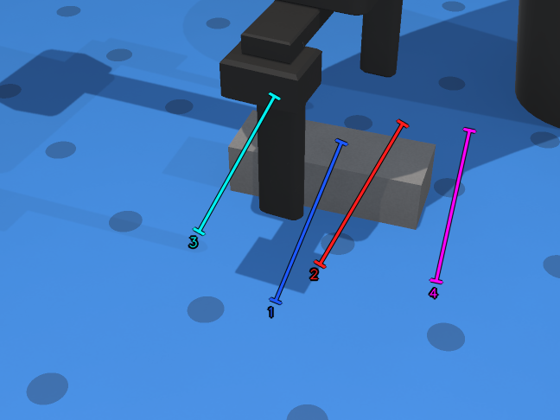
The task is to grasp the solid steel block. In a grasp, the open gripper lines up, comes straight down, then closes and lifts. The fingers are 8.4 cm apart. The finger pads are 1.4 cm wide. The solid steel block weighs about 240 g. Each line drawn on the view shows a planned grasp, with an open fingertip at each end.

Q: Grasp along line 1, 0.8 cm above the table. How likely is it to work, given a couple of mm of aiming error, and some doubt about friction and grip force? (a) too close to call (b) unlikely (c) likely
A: c
